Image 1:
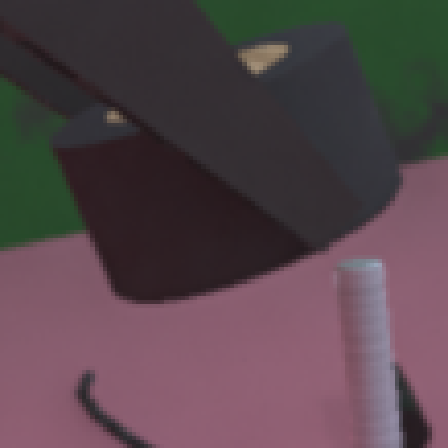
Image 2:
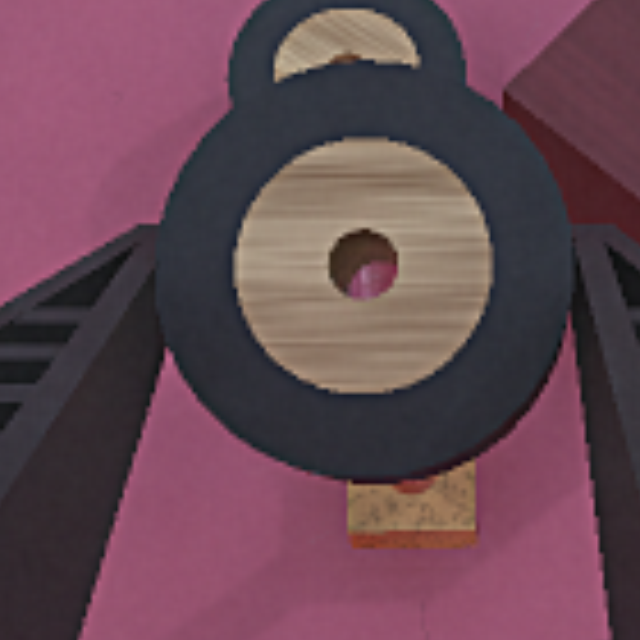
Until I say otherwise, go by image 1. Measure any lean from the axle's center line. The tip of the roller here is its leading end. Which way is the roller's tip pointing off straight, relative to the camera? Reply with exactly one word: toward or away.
away
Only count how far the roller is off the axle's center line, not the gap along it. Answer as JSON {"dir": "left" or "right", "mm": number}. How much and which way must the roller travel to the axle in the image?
{"dir": "right", "mm": 10.4}
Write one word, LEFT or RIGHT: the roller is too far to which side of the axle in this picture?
LEFT
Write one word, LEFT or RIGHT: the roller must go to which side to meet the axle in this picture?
RIGHT
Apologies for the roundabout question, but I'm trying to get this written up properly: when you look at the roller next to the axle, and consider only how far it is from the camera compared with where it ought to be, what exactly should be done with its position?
Move it farther from the camera
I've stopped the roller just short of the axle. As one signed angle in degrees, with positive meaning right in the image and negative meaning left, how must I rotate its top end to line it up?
15°
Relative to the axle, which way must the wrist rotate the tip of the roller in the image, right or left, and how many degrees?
Left, 15 degrees
